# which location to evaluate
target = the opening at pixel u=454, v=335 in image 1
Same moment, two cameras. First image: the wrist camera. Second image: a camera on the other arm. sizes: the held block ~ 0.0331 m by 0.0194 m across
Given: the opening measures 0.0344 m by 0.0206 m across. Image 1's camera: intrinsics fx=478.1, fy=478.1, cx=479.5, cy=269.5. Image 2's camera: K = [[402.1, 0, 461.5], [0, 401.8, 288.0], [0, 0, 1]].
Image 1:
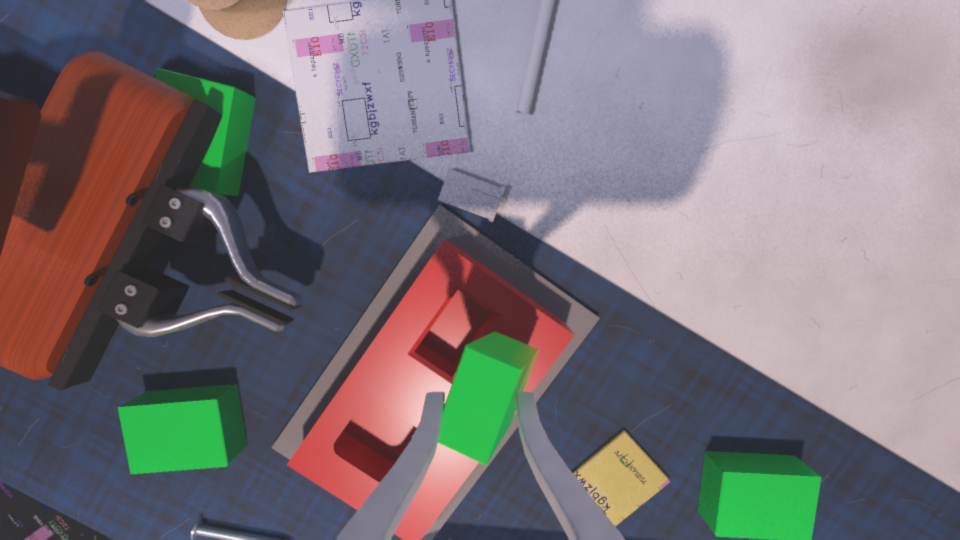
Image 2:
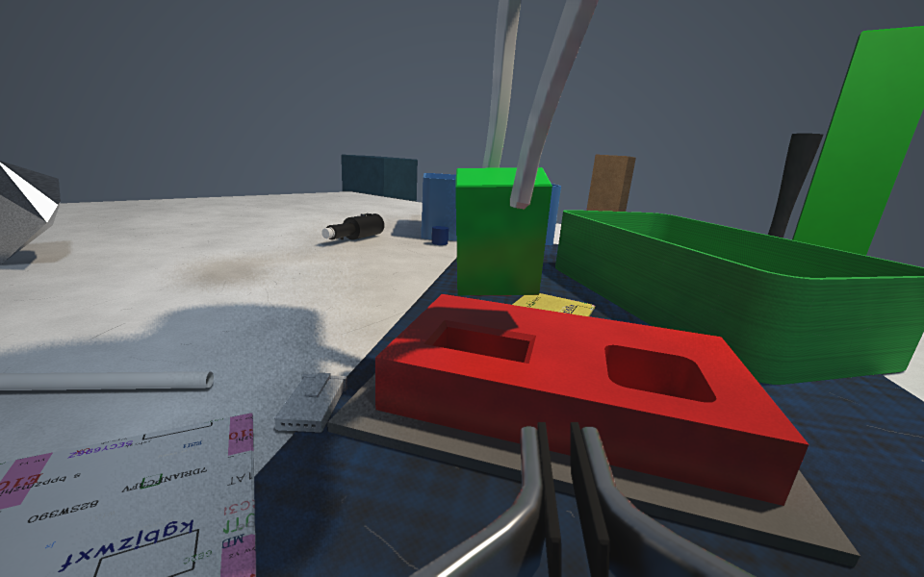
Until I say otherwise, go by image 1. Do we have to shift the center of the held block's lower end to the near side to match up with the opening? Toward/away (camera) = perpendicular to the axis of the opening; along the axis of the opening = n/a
Yes
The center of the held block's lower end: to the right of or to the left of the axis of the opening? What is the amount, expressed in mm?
Right, 20.9 mm
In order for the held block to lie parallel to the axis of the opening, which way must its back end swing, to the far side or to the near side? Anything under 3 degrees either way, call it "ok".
Far side
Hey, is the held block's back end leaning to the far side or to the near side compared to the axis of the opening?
Near side
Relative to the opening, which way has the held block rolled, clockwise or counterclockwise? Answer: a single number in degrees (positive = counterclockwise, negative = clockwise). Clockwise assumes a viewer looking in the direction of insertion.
16
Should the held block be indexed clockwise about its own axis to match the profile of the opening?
Yes
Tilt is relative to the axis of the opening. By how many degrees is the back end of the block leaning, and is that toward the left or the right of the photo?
14°, toward the left.
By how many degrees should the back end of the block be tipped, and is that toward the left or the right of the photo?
14°, toward the right.
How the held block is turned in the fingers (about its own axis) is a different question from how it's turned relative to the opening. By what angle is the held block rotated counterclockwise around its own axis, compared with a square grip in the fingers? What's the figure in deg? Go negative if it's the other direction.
-20
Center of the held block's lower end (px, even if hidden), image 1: [503, 377]
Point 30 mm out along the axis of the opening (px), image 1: [450, 356]
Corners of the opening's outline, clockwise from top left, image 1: [457, 290], [496, 317], [451, 378], [413, 353]
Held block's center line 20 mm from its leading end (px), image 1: [492, 387]
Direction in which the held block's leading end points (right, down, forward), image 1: [0.23, 0.03, 0.97]
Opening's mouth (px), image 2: [482, 339]
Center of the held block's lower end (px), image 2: [496, 283]
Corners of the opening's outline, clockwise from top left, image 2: [447, 322], [530, 336], [524, 360], [430, 342]
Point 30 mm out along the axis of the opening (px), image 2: [489, 263]
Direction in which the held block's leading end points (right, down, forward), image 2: [0.01, 0.83, 0.56]
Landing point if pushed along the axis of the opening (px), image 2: [493, 316]
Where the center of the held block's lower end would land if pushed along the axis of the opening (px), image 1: [501, 365]
